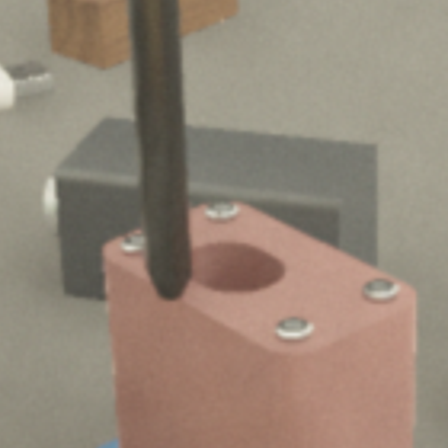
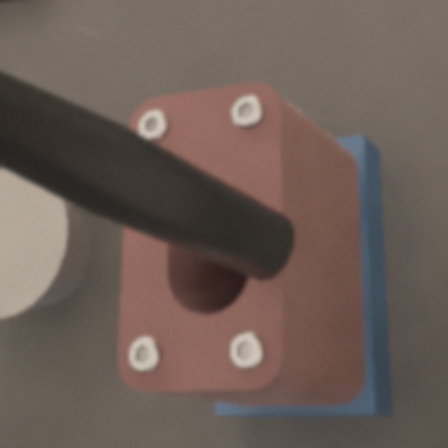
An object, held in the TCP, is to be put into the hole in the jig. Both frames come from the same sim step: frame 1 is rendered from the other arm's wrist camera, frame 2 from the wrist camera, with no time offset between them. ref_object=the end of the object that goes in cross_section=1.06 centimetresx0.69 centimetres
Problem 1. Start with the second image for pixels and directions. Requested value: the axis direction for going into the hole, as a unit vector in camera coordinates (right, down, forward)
[0.44, 0.34, 0.83]

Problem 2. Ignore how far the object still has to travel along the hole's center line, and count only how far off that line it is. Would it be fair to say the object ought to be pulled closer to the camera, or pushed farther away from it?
pushed

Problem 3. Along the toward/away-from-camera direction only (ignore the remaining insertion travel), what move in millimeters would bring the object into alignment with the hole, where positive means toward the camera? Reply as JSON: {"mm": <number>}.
{"mm": -11.2}

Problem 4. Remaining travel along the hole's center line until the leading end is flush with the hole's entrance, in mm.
0.1 mm

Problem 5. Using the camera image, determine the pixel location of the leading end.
(279, 251)

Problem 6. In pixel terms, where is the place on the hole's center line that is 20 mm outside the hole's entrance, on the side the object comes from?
(146, 230)

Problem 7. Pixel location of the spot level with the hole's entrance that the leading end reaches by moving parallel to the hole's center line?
(279, 251)

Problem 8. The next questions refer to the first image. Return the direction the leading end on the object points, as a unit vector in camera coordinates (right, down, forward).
[0.04, 0.85, 0.52]

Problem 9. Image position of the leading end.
(169, 290)

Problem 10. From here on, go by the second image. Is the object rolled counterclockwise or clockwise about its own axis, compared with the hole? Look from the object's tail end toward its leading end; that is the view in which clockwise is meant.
clockwise

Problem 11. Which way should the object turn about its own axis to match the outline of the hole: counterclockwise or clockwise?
counterclockwise

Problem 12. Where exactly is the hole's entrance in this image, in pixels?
(208, 255)

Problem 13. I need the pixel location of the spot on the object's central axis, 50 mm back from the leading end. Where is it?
(108, 169)

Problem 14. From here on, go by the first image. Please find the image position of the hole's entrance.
(231, 266)

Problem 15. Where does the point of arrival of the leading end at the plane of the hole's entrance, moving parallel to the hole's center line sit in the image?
(169, 291)

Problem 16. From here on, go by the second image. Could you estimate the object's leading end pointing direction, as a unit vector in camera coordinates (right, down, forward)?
[0.44, 0.34, 0.83]

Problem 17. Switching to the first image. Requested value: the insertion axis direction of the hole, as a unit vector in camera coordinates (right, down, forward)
[0.04, 0.85, 0.52]

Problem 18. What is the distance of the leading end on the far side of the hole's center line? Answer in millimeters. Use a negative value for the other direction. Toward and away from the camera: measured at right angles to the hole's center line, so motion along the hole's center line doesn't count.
-7.3

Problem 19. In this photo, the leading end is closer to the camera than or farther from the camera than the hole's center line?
closer
